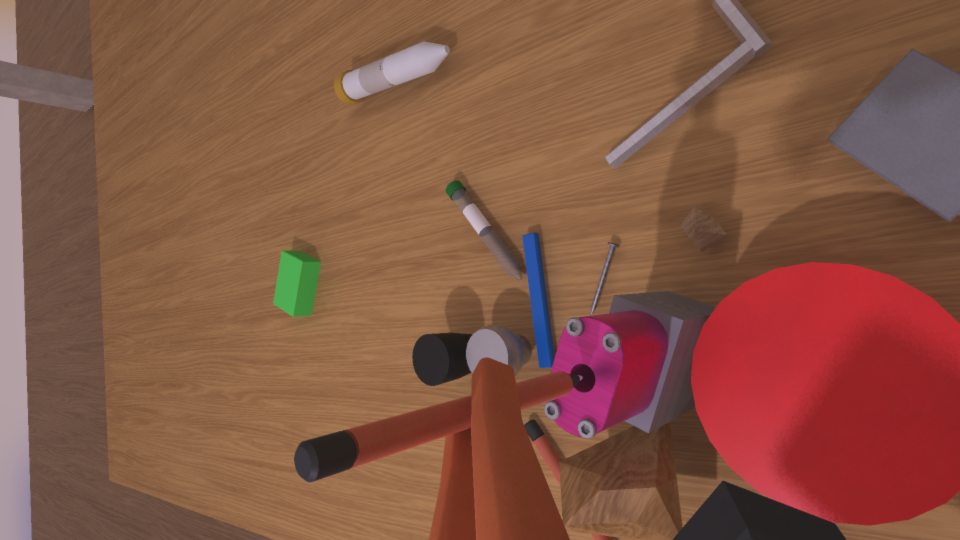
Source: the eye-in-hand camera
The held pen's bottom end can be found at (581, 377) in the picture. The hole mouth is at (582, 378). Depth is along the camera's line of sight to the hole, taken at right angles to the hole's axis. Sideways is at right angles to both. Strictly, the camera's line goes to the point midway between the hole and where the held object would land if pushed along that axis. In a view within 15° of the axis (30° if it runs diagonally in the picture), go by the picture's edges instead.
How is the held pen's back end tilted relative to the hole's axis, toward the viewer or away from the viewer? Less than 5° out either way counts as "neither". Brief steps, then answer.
Leading end at (581, 377)
50 mm back along its center line: (490, 405)
If it were straight, that would be at (492, 403)
The difference has a component of 1.8 px away from the viewer
At about 2.69 px/mm, that's 1.8 / 2.69 = 0.7 mm
Its back end leans asin(0.7 / 50) = 1° that way, so its leading end points toward the viewer
So: neither
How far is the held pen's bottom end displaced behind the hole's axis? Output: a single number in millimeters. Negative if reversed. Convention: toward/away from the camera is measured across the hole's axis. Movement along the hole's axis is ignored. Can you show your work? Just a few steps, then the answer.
Leading end at (581, 377), hole at (582, 378)
Gap along the axis ≈ 2.6 mm
Pushed straight in, it lands at (585, 376)
Its miss has a component of 3.4 px toward the viewer
Scale that way ≈ 2.43 px/mm
Offset = 3.4 / 2.43 = 1.4 mm
So: -1.4
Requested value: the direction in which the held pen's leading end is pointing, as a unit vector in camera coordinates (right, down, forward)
[0.65, -0.01, 0.76]
